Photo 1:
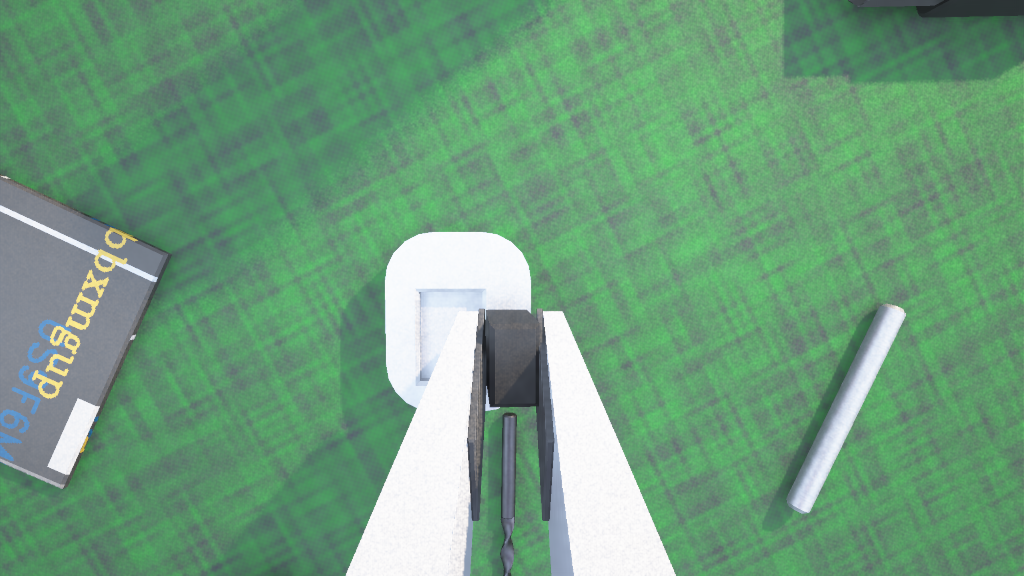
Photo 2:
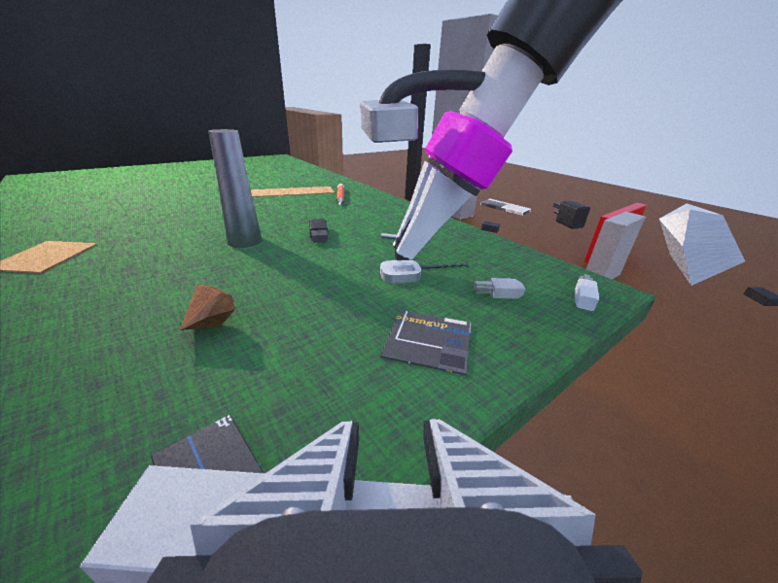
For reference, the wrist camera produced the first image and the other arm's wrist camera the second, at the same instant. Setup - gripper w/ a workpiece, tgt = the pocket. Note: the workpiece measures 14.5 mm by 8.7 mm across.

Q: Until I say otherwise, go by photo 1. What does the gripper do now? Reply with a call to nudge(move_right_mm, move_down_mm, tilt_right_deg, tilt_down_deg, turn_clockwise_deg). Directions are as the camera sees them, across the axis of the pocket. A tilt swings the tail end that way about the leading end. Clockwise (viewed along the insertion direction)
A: nudge(-11.9, -0.7, -3, 0, 0)
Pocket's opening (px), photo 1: [450, 337]
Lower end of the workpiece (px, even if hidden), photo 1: [505, 343]
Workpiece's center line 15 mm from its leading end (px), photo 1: [511, 357]
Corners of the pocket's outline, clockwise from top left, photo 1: [418, 292], [482, 292], [482, 381], [419, 382]
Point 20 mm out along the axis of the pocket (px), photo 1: [442, 355]
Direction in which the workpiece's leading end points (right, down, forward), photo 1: [-0.08, -0.08, 0.99]
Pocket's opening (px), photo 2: [404, 267]
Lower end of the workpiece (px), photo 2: [402, 259]
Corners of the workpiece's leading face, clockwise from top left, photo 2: [395, 258], [407, 257], [409, 260], [397, 260]
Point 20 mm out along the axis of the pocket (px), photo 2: [405, 249]
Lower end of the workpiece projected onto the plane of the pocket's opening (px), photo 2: [402, 262]
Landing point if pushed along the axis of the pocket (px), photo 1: [505, 340]
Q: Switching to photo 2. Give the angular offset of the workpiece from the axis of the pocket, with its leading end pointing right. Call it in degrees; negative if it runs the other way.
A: 0
